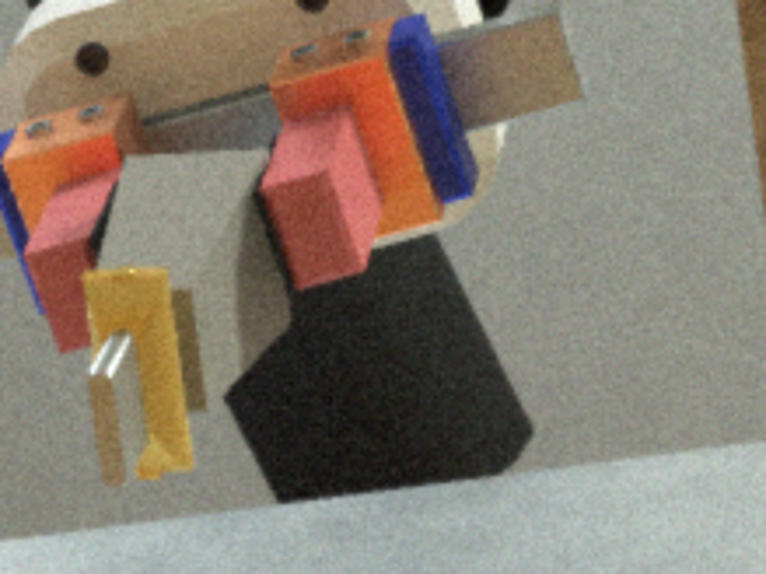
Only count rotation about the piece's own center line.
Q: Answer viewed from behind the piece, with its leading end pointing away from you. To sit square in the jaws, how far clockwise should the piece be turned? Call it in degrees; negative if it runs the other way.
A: 11.9

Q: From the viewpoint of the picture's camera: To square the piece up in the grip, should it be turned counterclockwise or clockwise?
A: counterclockwise

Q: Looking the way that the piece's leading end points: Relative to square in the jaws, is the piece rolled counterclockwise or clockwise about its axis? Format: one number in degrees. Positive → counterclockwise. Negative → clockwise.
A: 11.9

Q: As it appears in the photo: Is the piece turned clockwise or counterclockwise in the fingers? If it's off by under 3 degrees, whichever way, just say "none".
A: clockwise

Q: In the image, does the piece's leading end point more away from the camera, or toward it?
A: toward
